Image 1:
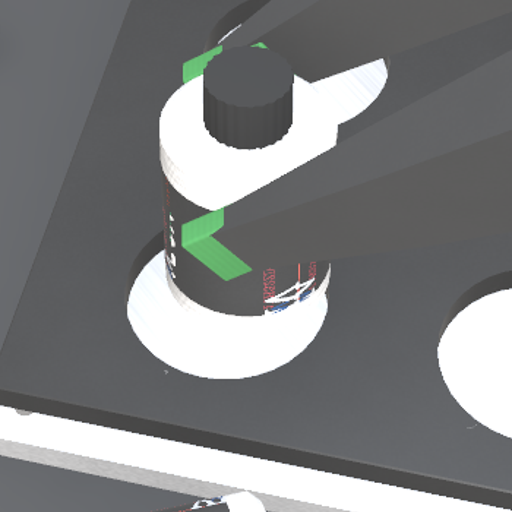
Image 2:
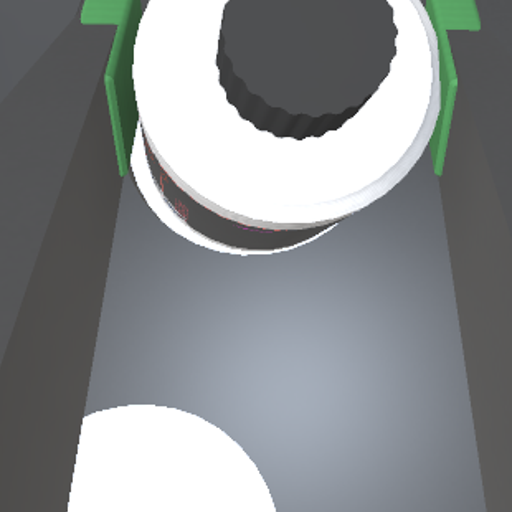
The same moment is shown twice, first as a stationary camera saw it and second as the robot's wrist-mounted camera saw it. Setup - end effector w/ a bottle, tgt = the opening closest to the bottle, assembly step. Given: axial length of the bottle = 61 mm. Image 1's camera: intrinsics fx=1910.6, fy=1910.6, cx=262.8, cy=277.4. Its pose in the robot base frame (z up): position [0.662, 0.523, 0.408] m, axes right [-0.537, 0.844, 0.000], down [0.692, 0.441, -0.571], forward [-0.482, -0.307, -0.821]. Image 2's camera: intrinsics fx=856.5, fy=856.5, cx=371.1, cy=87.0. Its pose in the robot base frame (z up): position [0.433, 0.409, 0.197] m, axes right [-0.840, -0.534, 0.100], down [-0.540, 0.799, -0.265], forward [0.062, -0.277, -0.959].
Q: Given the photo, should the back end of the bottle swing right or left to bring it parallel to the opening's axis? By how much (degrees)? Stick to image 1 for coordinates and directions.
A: 0.5° left
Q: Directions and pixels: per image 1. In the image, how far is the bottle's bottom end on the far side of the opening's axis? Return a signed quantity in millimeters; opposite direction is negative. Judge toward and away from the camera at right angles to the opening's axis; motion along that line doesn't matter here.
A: 0.8
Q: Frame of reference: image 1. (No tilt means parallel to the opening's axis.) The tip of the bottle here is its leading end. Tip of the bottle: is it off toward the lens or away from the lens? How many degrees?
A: Toward the lens, 6.8°
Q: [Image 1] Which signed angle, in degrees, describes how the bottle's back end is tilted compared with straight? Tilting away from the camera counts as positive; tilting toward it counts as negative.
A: +6.8°
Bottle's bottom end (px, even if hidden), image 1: (248, 275)
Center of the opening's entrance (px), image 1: (226, 292)
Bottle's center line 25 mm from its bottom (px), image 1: (248, 198)
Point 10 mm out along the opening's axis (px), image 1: (226, 267)
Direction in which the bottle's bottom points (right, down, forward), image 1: [-0.01, 0.66, 0.75]
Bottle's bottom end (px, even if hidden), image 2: (258, 142)
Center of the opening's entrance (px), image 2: (254, 122)
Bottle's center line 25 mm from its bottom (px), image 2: (273, 109)
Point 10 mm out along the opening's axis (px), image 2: (252, 108)
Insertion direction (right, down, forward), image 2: [-0.10, 0.27, 0.96]
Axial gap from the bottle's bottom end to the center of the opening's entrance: 5.6 mm
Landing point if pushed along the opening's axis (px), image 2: (258, 149)
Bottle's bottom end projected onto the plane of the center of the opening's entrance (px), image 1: (248, 289)
